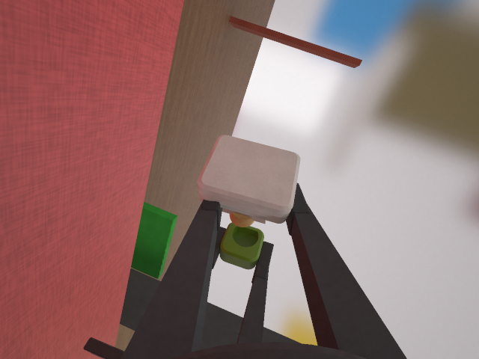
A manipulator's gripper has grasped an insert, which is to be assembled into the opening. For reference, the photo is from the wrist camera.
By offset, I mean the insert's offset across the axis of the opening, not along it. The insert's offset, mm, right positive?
-5.4 mm

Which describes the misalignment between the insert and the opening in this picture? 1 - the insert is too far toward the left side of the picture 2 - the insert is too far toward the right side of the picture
1

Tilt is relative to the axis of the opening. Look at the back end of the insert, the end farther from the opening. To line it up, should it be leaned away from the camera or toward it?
Away

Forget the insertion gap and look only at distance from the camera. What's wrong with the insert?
Too close to the camera.
